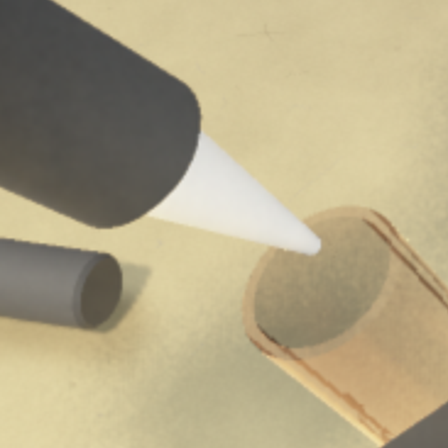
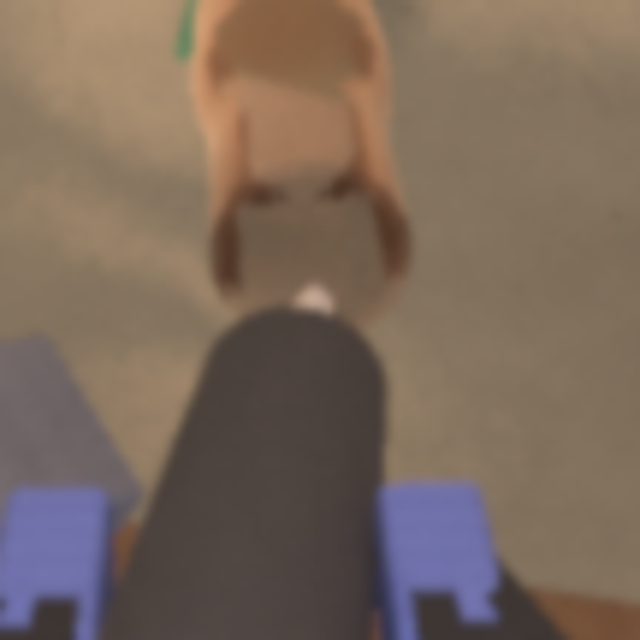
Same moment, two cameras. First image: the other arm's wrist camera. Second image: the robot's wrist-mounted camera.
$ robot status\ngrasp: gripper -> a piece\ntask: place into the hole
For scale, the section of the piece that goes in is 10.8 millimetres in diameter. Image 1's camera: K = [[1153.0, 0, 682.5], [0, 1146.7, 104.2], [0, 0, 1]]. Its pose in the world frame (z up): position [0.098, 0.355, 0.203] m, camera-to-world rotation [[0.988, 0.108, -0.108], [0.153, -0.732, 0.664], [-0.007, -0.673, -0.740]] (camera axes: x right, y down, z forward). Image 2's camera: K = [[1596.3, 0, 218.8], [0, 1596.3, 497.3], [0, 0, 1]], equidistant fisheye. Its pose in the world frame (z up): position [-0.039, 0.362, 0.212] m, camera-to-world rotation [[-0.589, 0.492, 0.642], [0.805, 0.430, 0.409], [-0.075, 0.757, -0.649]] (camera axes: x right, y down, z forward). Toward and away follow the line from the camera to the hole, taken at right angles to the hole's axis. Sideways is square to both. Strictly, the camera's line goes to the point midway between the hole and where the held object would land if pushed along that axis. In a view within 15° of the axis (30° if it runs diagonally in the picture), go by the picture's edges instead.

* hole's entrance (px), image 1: x=321, y=279
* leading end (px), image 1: x=313, y=245
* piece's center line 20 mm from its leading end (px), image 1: x=186, y=179
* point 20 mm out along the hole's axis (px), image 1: x=221, y=185
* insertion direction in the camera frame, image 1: [0.27, 0.60, 0.75]
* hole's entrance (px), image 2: x=311, y=255
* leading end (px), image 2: x=315, y=297
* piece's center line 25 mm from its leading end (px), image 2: x=295, y=387
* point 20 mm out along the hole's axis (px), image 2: x=321, y=352
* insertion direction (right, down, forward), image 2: [0.00, -0.56, 0.83]
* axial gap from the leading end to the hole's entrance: 5 mm
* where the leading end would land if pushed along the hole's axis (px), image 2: x=313, y=273
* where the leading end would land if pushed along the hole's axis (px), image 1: x=336, y=268
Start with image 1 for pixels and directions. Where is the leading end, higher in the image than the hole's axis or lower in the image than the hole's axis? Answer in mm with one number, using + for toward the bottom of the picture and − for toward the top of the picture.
-2
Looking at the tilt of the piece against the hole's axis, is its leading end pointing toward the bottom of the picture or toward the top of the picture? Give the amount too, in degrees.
11.0 degrees up
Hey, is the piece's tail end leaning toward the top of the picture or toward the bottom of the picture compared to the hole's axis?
down
